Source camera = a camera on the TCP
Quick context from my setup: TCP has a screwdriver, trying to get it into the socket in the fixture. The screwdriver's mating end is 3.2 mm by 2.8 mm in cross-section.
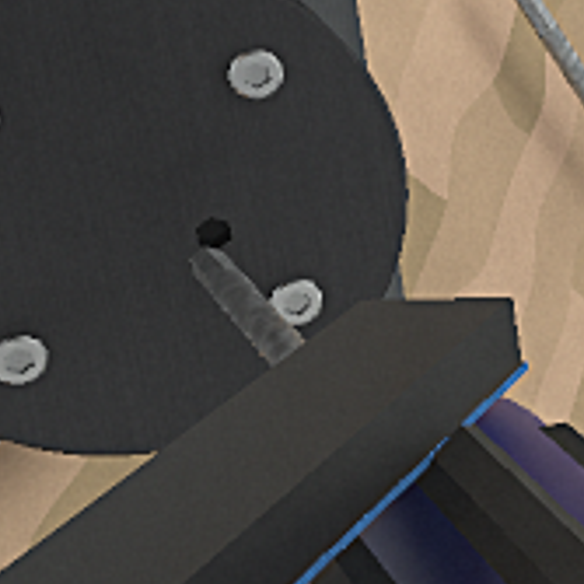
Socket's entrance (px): [213, 233]
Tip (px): [207, 262]
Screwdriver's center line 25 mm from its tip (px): [264, 326]
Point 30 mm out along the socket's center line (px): [260, 319]
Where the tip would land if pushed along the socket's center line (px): [194, 236]
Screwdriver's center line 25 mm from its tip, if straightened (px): [246, 338]
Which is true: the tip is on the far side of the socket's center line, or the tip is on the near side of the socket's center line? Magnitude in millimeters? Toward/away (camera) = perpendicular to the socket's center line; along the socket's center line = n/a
Near side, 0.6 mm
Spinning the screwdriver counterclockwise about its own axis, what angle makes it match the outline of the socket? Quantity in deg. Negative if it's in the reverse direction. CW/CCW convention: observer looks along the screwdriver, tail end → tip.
0
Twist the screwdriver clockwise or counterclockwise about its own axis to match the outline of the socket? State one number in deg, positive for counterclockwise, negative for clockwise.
0
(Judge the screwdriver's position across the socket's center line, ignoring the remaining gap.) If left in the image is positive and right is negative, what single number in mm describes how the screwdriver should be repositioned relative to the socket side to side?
-1.6 mm
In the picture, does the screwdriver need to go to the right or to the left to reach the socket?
It needs to go to the right.
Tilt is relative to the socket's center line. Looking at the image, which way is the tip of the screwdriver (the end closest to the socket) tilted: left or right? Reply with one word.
left
